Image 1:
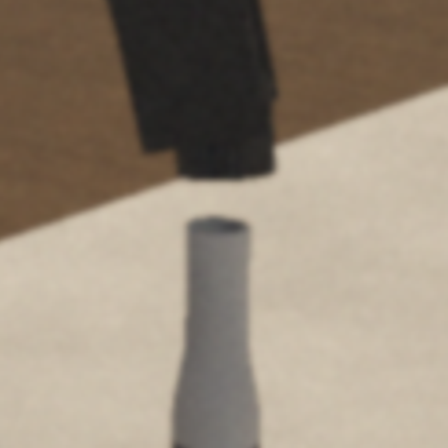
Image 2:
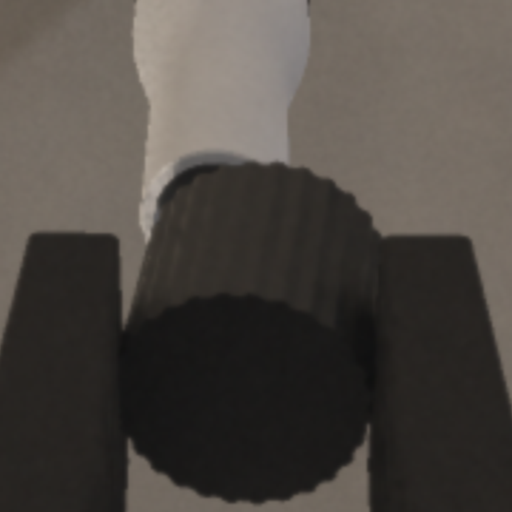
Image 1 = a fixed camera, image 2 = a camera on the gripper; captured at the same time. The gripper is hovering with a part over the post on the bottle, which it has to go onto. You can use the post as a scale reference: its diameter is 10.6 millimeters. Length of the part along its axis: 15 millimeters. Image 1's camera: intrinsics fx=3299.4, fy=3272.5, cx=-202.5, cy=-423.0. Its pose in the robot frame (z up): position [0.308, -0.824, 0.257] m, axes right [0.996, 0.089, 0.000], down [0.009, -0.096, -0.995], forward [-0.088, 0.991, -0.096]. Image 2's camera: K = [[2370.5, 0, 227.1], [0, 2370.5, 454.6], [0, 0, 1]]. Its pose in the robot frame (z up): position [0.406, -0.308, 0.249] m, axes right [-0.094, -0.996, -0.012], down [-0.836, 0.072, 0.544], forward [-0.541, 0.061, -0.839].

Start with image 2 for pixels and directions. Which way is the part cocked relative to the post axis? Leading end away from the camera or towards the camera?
Towards
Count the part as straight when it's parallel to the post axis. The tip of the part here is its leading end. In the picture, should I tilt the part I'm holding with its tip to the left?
Yes
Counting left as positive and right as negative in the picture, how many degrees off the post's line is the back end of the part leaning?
6°
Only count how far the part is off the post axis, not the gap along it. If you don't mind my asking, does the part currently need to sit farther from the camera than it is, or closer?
farther
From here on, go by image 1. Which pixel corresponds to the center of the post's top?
[218, 224]
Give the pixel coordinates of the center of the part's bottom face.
[226, 174]
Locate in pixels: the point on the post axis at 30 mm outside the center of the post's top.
[220, 44]
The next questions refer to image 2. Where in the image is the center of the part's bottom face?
[267, 265]
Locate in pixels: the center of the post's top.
[215, 218]
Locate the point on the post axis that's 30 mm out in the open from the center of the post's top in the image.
[206, 449]
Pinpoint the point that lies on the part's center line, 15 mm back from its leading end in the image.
[241, 397]
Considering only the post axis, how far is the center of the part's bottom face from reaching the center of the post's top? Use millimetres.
9.5 mm
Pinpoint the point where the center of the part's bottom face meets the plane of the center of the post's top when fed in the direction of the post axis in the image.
[267, 200]
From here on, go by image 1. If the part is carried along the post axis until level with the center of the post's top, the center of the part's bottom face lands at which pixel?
[225, 231]
